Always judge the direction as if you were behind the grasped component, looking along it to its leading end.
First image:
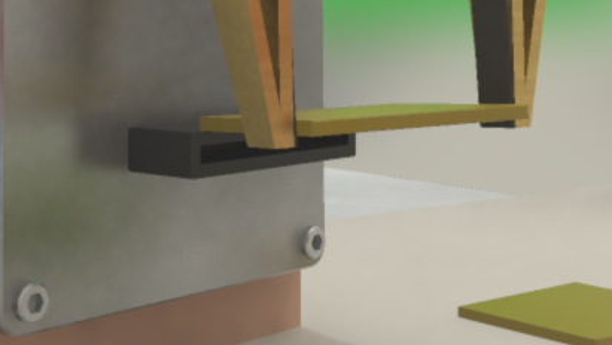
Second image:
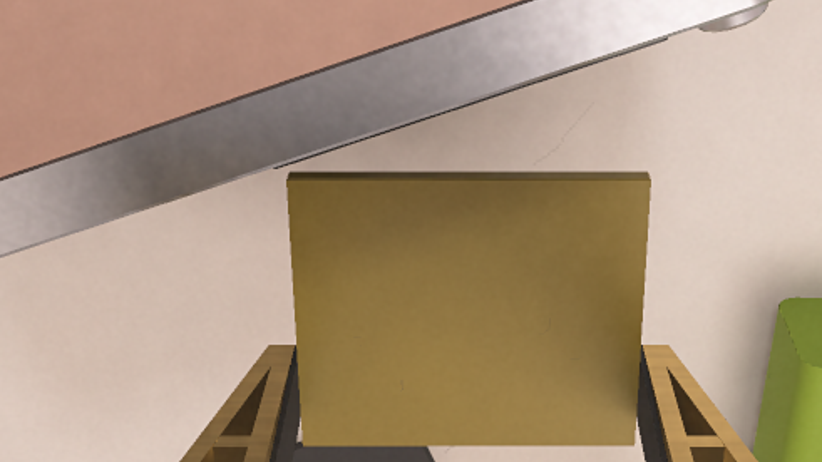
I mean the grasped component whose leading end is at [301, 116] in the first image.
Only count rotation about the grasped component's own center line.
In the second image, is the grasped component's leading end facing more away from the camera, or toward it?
toward
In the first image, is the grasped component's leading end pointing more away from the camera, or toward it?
away
